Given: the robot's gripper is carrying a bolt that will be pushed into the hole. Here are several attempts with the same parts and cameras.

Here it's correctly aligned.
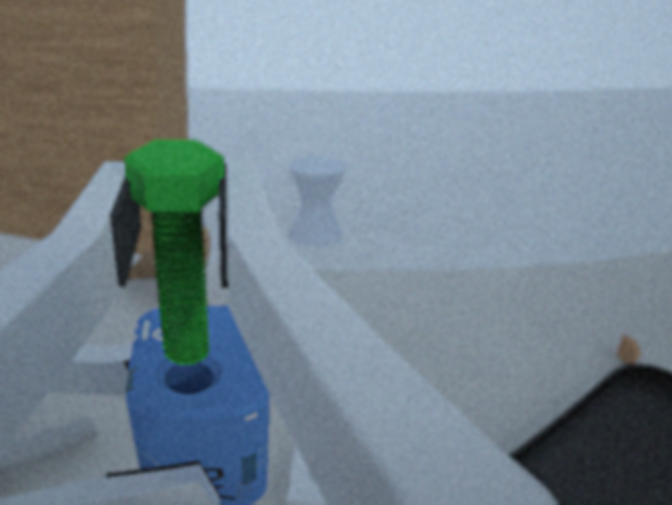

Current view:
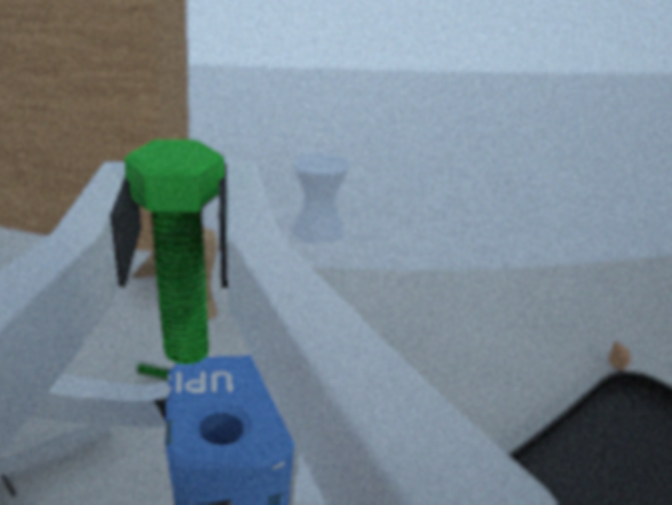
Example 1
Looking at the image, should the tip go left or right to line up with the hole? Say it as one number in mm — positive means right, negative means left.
5.3
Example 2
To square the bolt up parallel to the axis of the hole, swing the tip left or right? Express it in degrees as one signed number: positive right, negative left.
-0.3
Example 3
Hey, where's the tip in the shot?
(186, 351)

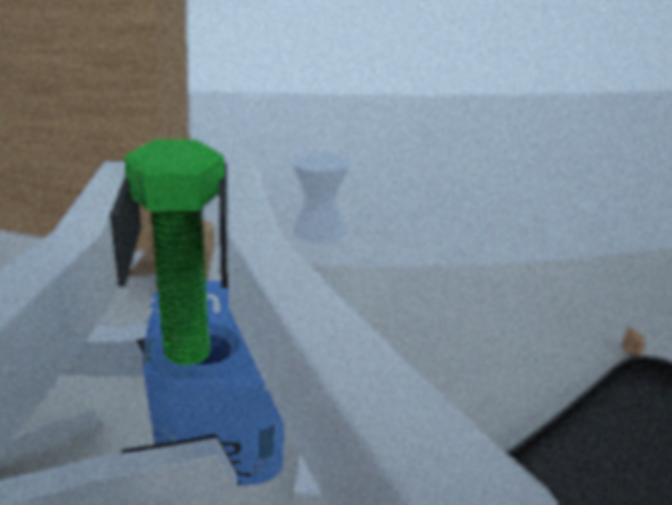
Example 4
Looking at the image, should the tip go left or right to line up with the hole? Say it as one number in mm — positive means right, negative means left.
3.3
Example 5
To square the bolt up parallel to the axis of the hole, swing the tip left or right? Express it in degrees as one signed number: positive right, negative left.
0.0
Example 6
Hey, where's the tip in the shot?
(186, 351)
